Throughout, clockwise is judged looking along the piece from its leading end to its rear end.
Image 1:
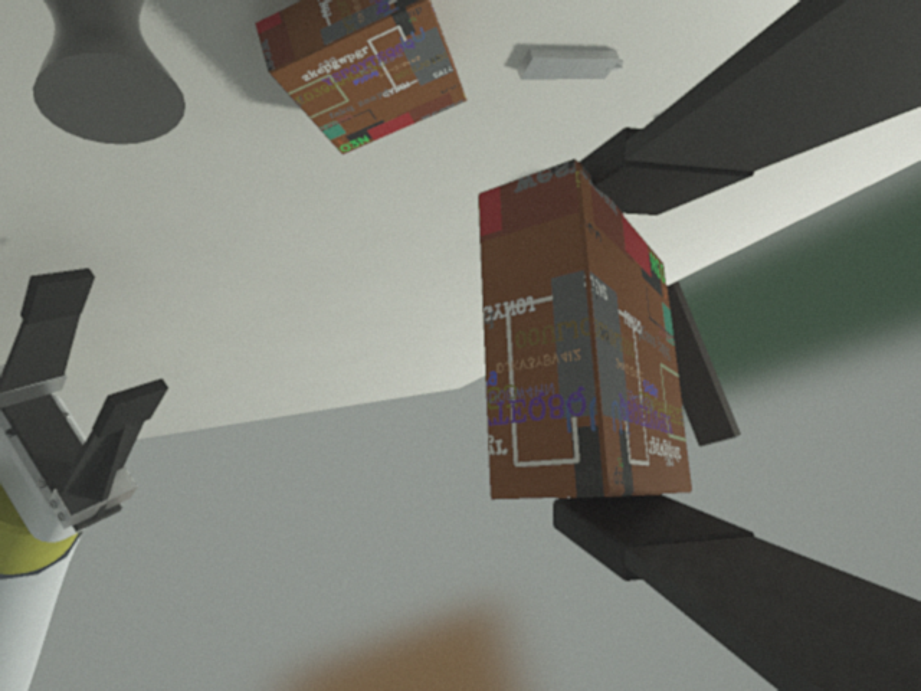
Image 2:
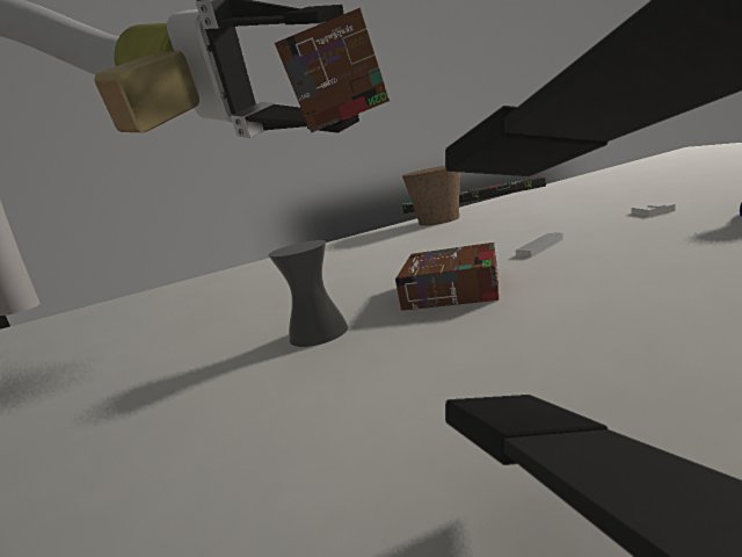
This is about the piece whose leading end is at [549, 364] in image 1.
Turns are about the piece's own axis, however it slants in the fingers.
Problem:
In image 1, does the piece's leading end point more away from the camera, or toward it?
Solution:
away
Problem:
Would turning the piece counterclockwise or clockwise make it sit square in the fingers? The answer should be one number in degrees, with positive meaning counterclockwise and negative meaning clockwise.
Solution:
-11
